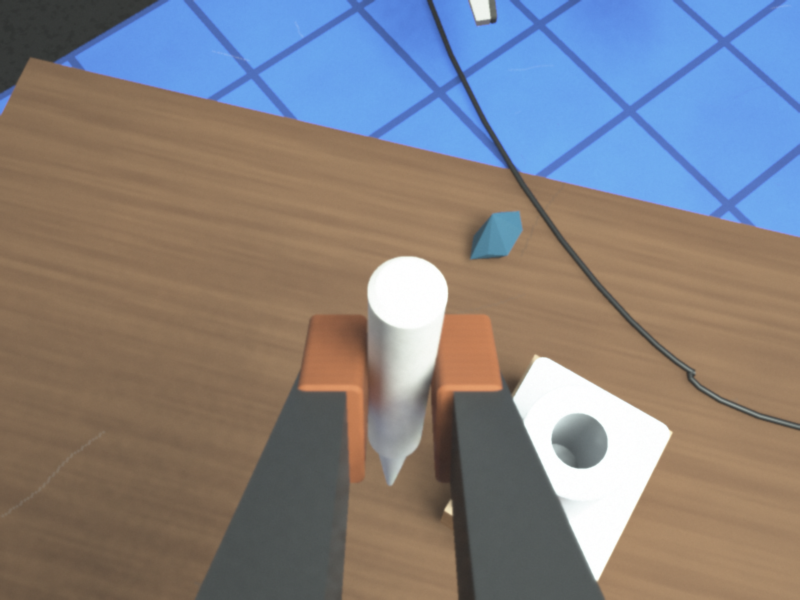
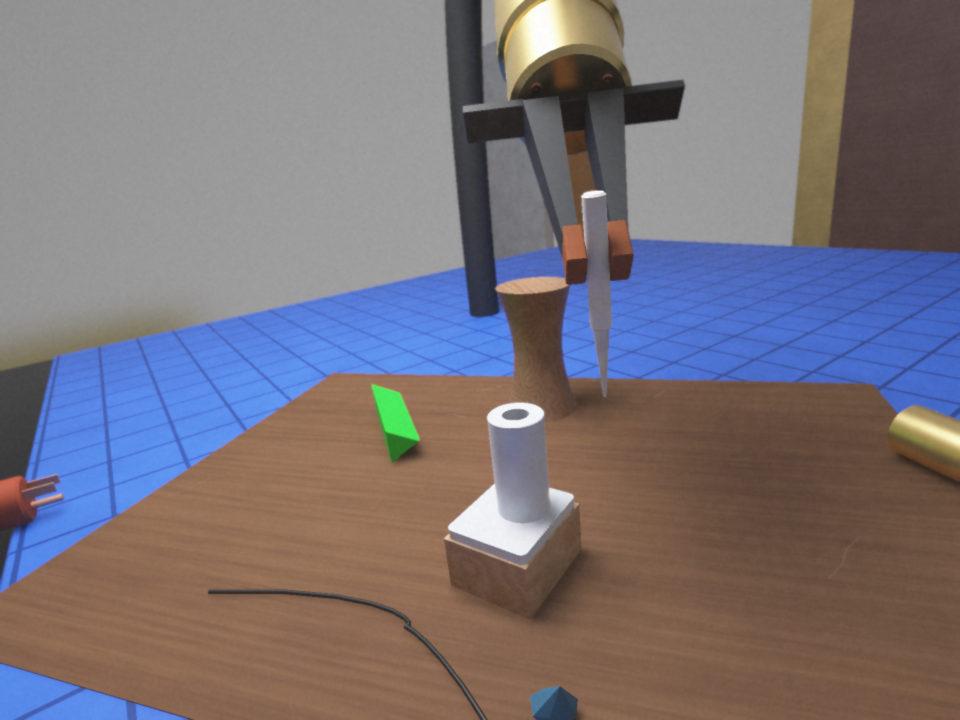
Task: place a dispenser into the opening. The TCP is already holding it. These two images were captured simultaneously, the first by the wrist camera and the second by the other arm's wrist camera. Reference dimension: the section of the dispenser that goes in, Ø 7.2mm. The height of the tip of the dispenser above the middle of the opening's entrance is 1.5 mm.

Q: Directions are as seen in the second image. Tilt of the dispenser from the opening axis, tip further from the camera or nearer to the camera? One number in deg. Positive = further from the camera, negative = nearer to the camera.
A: 5
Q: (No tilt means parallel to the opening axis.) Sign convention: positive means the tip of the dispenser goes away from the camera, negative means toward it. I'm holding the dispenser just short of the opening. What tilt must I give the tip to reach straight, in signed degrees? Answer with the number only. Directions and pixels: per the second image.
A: -5
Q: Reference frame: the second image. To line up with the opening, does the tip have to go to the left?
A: Yes
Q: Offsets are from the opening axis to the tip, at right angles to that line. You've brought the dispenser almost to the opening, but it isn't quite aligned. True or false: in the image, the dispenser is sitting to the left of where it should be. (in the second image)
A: False
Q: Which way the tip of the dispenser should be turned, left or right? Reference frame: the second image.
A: It should be turned to the left.
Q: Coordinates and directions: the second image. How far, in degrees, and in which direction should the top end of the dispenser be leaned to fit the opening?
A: 2° to the right
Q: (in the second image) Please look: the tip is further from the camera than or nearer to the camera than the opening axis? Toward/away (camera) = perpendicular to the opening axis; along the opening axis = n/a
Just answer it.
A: Further
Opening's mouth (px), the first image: (579, 440)
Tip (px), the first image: (389, 482)
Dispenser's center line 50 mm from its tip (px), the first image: (397, 403)
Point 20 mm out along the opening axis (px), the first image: (599, 419)
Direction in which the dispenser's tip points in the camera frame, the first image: [-0.03, 0.44, 0.90]
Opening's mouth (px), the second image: (515, 414)
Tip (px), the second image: (604, 396)
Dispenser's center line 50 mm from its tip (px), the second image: (599, 291)
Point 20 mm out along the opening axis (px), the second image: (511, 372)
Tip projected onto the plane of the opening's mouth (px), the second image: (605, 399)
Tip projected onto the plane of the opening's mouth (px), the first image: (390, 483)
